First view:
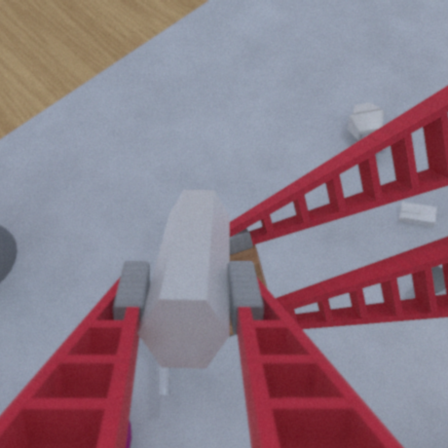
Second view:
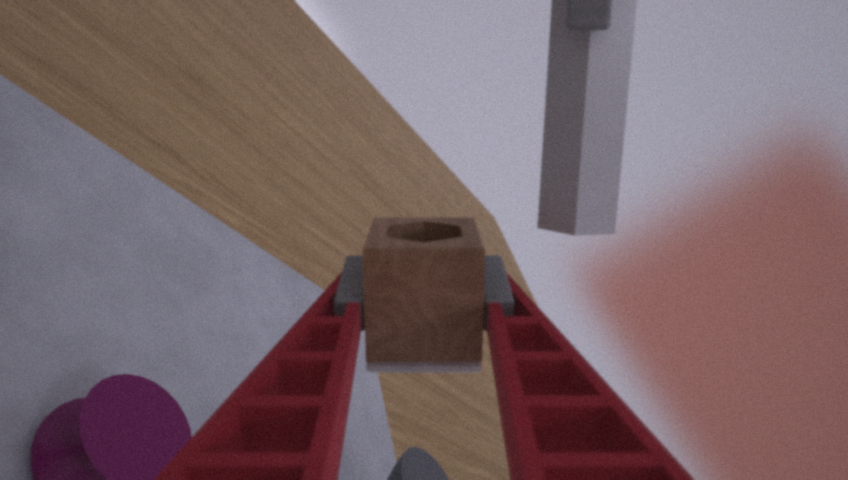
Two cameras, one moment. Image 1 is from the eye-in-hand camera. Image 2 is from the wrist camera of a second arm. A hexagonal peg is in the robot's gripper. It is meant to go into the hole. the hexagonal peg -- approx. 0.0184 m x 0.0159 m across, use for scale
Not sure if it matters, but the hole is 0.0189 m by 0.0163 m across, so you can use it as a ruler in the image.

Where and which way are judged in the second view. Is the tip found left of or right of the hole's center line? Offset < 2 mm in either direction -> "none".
Right
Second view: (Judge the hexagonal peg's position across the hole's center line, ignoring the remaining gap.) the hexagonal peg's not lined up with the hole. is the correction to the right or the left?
to the left
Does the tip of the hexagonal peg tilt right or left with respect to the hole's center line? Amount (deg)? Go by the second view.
Left, 1°
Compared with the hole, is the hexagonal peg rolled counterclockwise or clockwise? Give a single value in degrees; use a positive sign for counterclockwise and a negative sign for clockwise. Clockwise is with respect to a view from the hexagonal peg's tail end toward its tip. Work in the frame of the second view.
-16
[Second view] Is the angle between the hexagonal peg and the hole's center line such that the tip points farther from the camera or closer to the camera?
Closer
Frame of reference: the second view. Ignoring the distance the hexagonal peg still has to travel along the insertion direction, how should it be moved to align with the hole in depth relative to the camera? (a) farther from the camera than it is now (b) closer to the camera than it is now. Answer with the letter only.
b
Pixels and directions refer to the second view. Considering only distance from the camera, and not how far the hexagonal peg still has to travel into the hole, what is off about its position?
It is too far from the camera
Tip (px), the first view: (199, 214)
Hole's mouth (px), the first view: (227, 304)
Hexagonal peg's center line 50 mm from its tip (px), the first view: (188, 292)
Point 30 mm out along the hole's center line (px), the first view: (232, 357)
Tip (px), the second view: (576, 226)
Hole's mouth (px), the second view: (424, 231)
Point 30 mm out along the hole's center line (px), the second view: (424, 89)
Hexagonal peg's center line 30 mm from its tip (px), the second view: (587, 84)
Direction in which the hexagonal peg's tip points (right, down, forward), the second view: [-0.02, 0.97, 0.23]
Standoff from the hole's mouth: 0.9 mm
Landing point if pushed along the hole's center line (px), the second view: (576, 230)
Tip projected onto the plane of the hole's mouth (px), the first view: (199, 213)
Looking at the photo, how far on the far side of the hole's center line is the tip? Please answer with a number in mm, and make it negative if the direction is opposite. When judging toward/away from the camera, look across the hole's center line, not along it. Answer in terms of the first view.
-32.3
